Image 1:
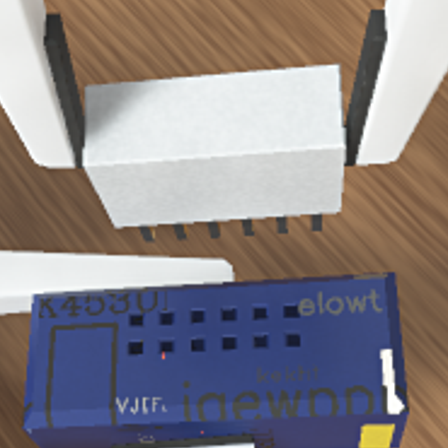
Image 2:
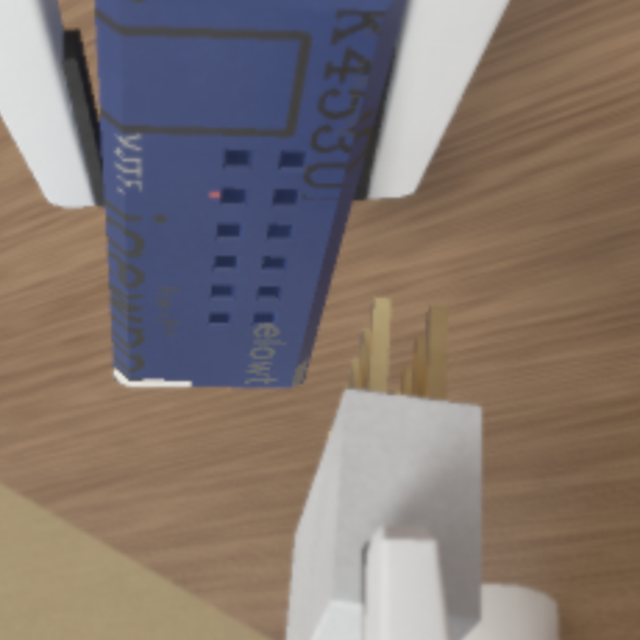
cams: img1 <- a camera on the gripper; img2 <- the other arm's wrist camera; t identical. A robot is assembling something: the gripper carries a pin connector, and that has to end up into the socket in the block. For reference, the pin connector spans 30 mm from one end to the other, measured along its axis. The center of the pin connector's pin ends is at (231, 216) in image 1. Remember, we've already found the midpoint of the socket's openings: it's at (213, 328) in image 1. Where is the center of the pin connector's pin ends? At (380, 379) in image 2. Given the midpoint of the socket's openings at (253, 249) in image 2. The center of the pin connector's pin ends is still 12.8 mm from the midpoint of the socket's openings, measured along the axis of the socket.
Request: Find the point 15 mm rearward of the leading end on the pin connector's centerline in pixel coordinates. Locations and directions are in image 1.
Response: (222, 171)
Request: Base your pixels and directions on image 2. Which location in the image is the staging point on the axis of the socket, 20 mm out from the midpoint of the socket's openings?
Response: (261, 420)
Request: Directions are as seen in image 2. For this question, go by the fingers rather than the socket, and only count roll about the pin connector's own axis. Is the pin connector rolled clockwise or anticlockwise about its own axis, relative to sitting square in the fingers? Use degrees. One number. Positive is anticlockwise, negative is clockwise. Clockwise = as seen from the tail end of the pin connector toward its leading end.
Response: +1
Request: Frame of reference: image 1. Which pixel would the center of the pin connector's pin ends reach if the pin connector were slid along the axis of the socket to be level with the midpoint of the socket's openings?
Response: (238, 258)
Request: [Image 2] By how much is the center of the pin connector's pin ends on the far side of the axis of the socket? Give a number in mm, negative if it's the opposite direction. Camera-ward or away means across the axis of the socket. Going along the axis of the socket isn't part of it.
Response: +6.7
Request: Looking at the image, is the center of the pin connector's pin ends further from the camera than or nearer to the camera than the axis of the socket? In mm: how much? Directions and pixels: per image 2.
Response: further, 6.7 mm
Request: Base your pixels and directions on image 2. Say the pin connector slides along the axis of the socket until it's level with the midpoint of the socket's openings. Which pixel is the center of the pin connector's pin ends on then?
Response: (368, 276)
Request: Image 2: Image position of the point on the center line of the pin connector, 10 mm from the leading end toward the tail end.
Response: (375, 467)
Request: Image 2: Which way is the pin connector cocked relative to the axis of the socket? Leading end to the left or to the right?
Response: right
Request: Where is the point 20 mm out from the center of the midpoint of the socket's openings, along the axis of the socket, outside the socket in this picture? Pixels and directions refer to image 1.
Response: (198, 268)
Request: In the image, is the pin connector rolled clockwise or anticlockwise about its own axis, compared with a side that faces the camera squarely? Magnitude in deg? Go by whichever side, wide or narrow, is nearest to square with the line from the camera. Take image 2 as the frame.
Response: clockwise, 10°
